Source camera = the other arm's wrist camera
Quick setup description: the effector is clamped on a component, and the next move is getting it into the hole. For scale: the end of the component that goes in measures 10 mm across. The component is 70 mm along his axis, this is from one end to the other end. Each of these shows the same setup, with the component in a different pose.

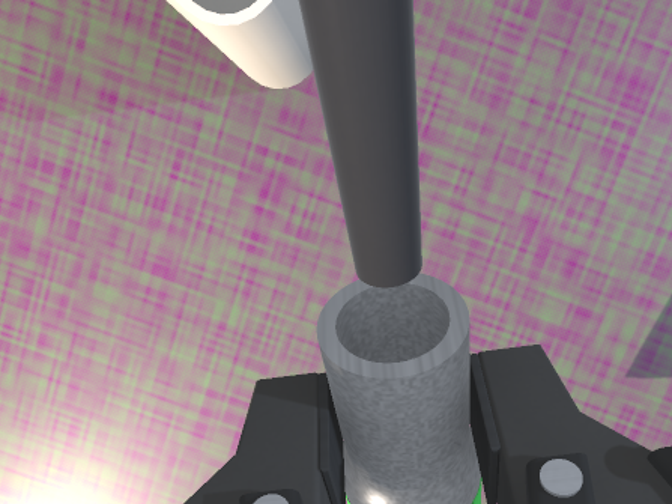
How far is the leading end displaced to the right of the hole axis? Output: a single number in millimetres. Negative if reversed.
0.4

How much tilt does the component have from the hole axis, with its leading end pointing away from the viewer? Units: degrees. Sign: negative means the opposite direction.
0

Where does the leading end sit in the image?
(388, 265)

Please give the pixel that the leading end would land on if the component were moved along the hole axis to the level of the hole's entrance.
(394, 312)

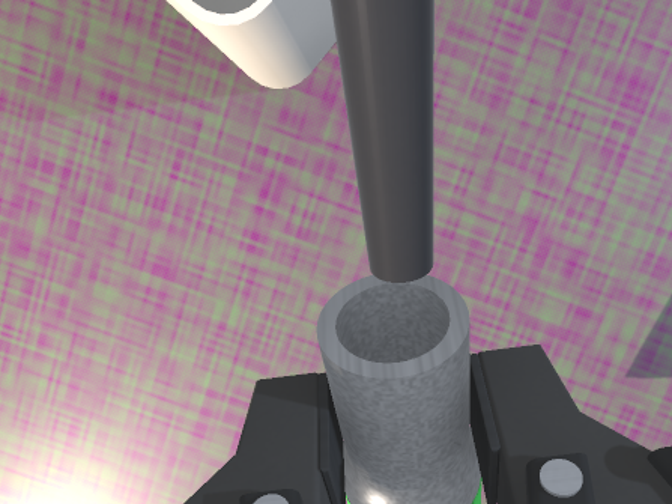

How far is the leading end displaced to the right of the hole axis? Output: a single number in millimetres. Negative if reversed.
1.9

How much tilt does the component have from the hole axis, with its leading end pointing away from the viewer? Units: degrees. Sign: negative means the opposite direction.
-5

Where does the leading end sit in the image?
(401, 264)

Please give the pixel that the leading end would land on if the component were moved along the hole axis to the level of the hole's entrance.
(404, 294)

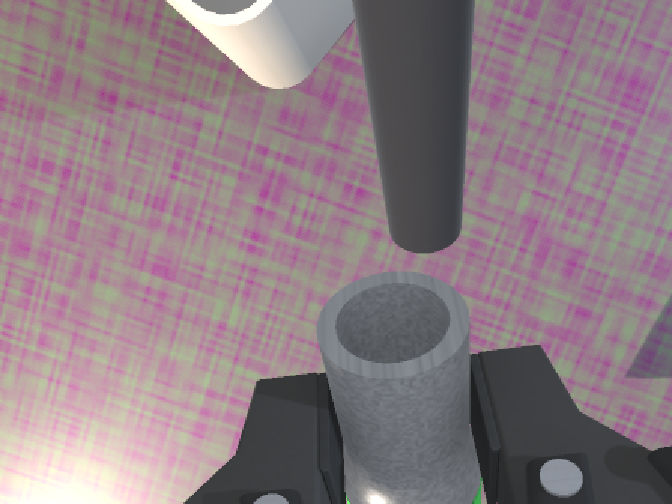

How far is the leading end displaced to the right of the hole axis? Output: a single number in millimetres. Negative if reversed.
4.9

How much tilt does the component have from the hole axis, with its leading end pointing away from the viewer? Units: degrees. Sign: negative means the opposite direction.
10

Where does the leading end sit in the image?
(425, 226)

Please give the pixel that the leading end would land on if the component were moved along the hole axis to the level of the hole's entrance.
(430, 314)

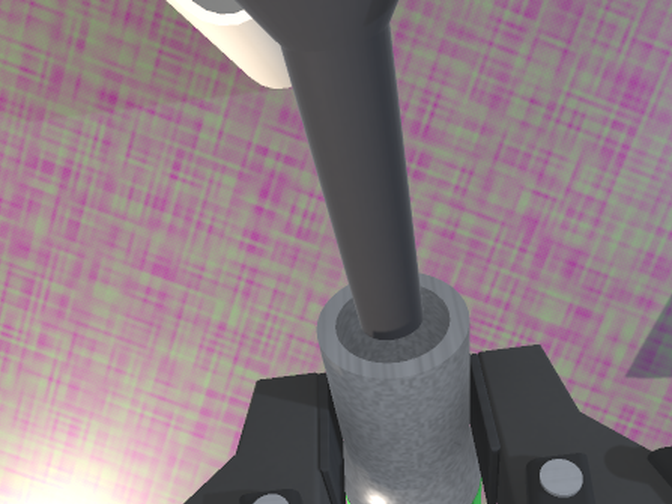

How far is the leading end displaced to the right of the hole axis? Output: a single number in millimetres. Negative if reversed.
0.0

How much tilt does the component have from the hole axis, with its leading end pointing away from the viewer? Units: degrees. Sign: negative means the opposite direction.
-4

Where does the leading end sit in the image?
(391, 318)

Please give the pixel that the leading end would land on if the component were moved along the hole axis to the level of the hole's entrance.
(392, 321)

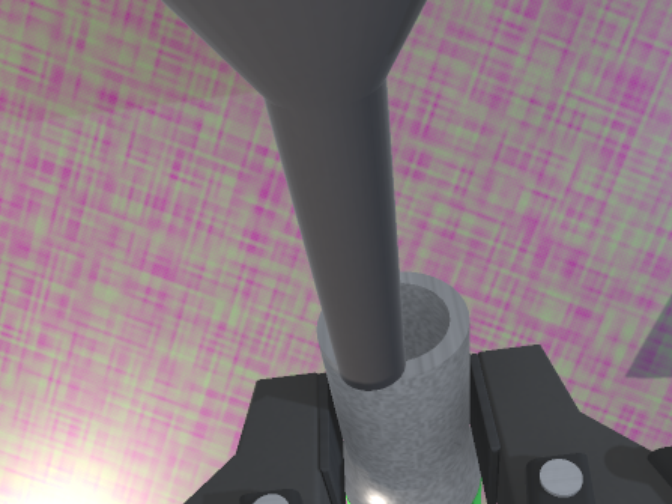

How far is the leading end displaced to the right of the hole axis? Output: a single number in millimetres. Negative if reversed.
-3.2

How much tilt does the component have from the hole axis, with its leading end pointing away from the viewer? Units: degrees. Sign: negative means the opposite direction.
0

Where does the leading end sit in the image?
(372, 364)

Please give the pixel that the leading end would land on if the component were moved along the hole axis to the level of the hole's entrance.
(372, 365)

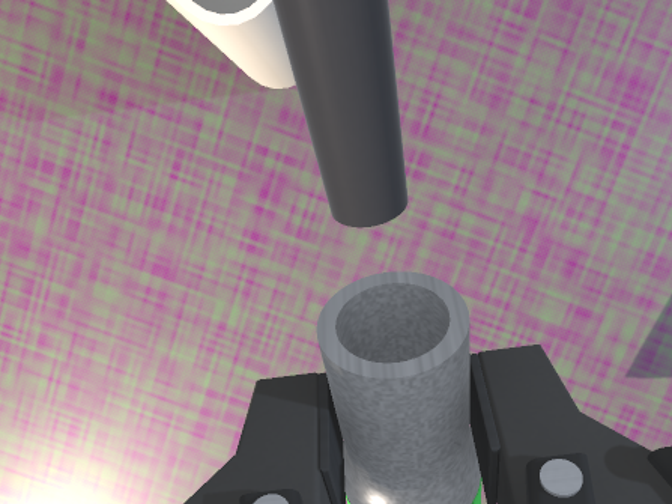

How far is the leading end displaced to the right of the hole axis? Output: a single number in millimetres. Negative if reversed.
-0.9

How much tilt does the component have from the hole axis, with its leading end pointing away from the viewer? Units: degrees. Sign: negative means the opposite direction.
-1

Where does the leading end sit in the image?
(369, 204)

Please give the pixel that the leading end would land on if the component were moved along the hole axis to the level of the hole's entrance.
(387, 332)

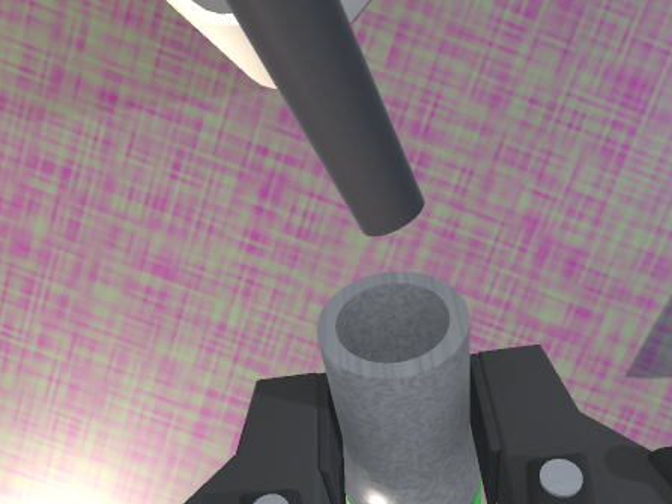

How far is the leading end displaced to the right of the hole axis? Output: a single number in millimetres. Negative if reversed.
1.5

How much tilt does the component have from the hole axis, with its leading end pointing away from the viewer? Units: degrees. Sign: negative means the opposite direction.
-7

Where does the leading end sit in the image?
(392, 214)

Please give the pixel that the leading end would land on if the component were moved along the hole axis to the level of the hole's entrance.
(401, 300)

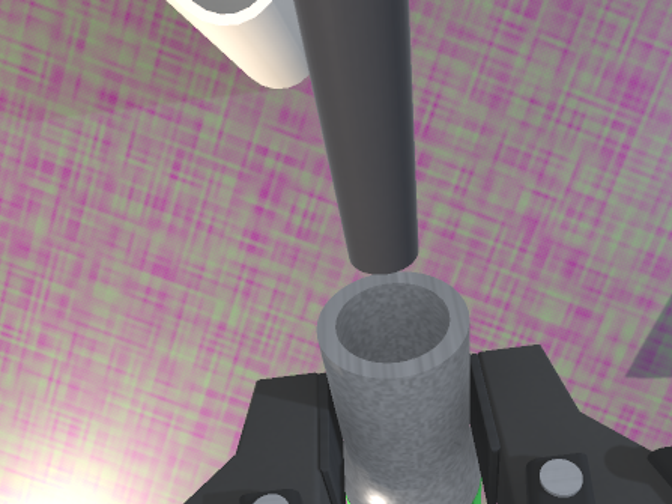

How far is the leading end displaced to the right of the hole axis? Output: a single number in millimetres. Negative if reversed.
0.0

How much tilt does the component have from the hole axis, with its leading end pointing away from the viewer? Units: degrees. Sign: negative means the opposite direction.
0

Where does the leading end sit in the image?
(383, 252)

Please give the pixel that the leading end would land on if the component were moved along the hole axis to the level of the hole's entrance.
(392, 320)
